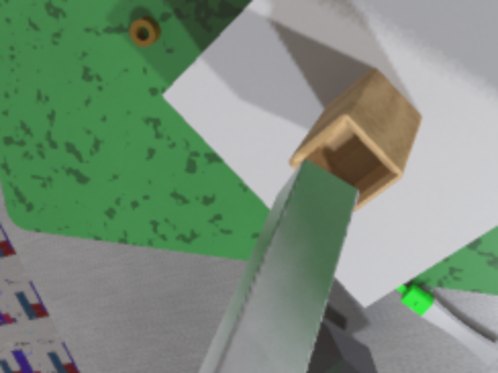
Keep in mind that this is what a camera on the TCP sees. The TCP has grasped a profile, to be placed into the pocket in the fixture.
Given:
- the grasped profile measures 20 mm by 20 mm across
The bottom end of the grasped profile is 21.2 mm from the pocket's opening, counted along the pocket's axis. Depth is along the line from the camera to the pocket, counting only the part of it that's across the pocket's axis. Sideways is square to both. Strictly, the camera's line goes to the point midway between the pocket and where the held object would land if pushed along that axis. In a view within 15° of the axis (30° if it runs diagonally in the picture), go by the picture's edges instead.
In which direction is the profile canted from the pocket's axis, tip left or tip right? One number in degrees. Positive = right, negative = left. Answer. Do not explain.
-6

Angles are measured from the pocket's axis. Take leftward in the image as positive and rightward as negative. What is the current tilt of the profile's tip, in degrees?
6°

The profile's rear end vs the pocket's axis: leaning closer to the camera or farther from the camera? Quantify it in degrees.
farther, 10°

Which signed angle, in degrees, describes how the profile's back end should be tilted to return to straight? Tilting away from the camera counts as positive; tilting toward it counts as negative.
-10°

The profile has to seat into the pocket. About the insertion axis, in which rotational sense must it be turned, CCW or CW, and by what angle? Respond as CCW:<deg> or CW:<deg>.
CW:13

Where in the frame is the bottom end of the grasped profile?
(316, 194)

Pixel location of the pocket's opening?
(343, 168)

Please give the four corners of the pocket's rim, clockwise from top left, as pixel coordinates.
(299, 163), (345, 126), (390, 174), (342, 209)

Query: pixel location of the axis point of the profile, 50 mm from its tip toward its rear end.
(273, 312)

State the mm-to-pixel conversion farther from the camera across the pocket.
2.7

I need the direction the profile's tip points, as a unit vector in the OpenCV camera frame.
[0.34, -0.55, 0.76]

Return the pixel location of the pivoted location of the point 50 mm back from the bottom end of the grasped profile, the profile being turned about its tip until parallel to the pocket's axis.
(268, 281)

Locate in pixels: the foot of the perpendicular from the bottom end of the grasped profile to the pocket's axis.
(329, 196)

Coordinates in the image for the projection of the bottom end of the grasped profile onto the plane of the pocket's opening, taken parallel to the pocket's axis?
(332, 167)
